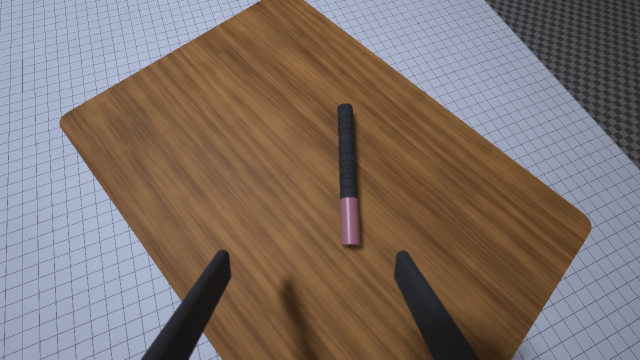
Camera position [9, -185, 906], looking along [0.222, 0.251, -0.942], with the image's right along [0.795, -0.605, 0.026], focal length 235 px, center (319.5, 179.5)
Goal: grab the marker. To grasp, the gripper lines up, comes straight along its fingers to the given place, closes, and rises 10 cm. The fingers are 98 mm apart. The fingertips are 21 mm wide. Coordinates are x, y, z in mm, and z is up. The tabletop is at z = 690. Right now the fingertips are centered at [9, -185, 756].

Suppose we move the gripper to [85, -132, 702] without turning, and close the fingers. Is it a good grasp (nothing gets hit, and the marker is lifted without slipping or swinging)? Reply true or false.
true

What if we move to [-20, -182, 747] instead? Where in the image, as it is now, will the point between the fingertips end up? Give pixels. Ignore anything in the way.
[272, 289]

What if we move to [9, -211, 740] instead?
[338, 298]
